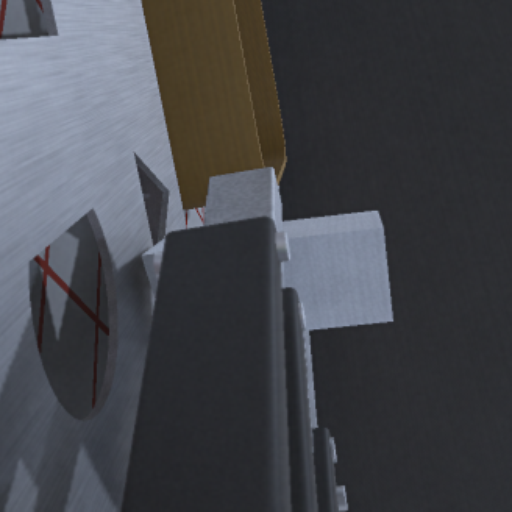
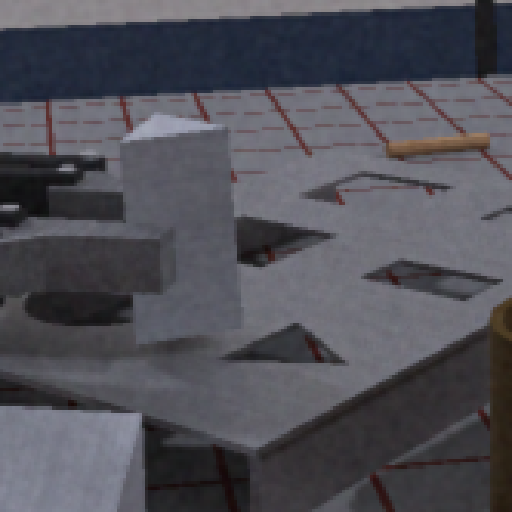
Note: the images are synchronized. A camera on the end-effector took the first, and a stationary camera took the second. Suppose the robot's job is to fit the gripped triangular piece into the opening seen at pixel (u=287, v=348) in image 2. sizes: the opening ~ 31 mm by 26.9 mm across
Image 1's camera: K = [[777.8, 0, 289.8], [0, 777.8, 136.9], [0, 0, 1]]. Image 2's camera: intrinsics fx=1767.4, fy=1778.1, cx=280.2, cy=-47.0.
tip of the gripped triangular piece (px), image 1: (160, 277)
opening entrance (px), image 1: (155, 207)
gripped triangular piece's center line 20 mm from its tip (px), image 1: (253, 267)
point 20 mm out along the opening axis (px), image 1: (236, 194)
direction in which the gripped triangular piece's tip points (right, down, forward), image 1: [-0.99, 0.12, 0.07]
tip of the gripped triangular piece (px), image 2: (183, 326)
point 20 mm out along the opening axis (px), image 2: (284, 264)
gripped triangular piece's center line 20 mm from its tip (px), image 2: (177, 243)
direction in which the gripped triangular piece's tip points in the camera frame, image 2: [0.07, 0.99, 0.16]
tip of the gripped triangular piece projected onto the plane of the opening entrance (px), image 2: (183, 342)
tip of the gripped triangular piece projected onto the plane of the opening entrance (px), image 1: (143, 280)

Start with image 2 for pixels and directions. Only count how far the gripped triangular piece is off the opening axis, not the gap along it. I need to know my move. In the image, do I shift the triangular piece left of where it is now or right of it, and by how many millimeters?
Right of it, 24.0 mm

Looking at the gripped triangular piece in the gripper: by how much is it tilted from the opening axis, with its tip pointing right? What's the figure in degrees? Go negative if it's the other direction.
2

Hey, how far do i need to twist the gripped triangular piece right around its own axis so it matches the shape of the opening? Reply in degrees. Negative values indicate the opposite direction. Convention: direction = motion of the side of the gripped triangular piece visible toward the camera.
-23

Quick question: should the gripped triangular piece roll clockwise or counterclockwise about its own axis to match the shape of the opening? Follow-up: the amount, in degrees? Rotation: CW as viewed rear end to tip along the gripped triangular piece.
23° clockwise

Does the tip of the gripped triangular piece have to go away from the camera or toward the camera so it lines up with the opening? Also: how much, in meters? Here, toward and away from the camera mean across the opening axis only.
0.0065 m toward

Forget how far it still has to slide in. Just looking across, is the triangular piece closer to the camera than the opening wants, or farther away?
farther away

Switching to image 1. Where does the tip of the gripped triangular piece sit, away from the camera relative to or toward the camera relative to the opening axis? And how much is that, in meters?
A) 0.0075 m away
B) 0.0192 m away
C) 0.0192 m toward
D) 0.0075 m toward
C
